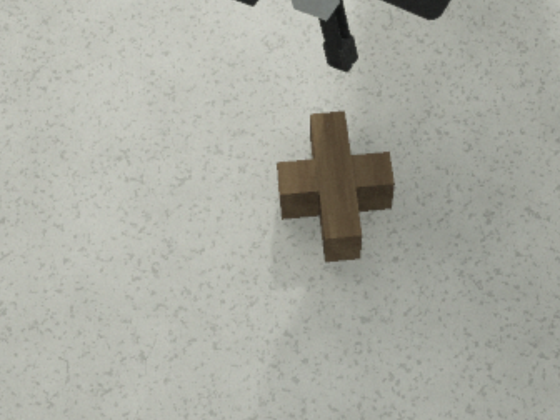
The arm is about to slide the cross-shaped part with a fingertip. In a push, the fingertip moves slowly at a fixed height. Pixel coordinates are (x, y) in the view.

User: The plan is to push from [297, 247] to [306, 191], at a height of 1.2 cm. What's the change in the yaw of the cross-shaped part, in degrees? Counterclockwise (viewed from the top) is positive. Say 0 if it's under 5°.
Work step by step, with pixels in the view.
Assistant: In the view, it goes mostly up.
The center of mass is at [335, 186].
The push's line passes left of the center of mass.
Pushing up, left of the center of mass, turns it clockwise.
Answer: -26
